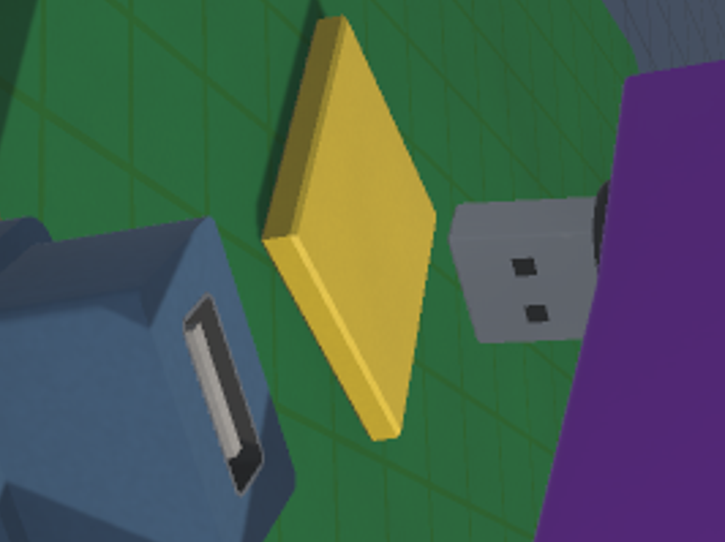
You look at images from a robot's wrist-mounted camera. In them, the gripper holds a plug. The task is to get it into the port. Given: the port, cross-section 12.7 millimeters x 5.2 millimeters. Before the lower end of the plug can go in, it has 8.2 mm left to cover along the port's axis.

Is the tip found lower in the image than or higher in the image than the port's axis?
higher
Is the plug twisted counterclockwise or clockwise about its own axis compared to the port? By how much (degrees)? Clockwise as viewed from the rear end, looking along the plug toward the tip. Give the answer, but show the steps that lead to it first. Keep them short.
Across its tip, its midline runs from [450, 220] to [481, 326]
Matched to the port, that would run from [456, 206] to [476, 341]
So it's rolled about 21° counterclockwise
Final answer: 21° counterclockwise
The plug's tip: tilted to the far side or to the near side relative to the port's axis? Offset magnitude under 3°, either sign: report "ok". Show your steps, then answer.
Tip at [466, 274]
10 mm back along its center line: [585, 269]
If it were straight, that would be at [583, 256]
The difference has a component of 1.1 px to the far side
At about 2.87 px/mm, that's 1.1 / 2.87 = 0.4 mm
Its rear end leans asin(0.4 / 10) = 2° that way, so its tip points to the near side
Final answer: ok
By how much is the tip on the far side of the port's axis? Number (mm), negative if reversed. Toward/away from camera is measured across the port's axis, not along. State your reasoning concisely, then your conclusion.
Tip at [466, 274], port at [224, 394]
Gap along the axis ≈ 8.2 mm
Pushed straight in, it lands at [372, 289]
Its miss has a component of 160.1 px to the far side
Scale that way ≈ 5.04 px/mm
Offset = 160.1 / 5.04 = 31.8 mm
Final answer: 31.8
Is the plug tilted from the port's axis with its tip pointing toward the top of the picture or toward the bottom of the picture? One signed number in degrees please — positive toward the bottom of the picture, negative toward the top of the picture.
-6
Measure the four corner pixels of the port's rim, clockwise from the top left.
[209, 293], [263, 459], [239, 496], [182, 325]
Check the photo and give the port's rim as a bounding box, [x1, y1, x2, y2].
[182, 293, 263, 496]
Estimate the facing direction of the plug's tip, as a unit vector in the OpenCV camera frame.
[-0.99, 0.05, 0.12]
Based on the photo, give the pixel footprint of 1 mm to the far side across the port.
6.3
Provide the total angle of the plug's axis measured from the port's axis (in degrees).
6
